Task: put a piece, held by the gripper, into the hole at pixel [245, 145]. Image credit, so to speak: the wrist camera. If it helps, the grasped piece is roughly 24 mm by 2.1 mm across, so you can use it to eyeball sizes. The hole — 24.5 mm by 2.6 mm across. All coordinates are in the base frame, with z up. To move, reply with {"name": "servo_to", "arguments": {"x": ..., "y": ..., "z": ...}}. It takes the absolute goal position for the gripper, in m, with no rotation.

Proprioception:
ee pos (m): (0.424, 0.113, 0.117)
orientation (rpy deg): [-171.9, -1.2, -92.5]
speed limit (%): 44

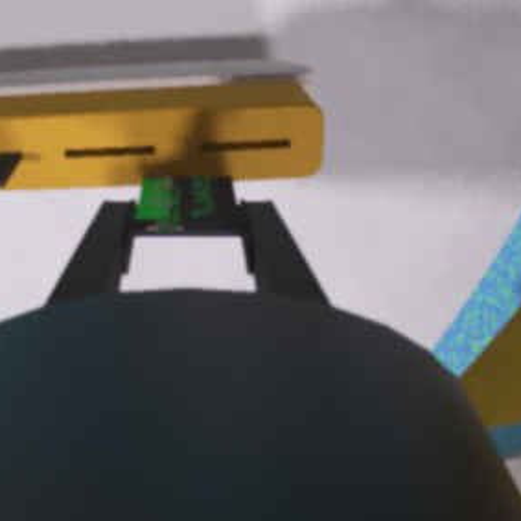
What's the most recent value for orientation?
[-171.9, -1.2, -92.5]
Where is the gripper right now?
(0.424, 0.113, 0.117)
